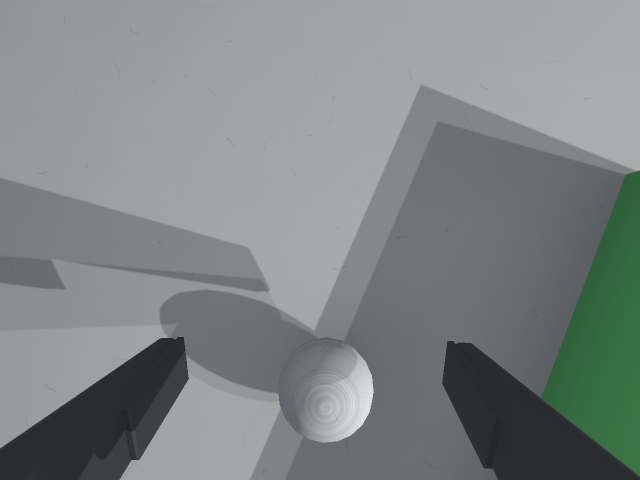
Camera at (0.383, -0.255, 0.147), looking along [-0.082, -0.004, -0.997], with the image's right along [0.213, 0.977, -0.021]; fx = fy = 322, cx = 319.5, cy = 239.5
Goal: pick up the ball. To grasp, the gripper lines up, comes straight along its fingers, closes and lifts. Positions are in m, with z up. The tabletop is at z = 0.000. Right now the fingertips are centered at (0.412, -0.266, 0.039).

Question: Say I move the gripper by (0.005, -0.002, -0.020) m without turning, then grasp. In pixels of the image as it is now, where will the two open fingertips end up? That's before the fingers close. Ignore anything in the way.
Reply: (208, 357) and (424, 361)

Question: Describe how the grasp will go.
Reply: It's held firmly, and lifts cleanly.

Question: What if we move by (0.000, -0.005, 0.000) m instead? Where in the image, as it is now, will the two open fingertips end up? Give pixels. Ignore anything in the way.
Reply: (173, 360) and (430, 365)

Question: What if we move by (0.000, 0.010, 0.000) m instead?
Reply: (216, 351) and (474, 355)
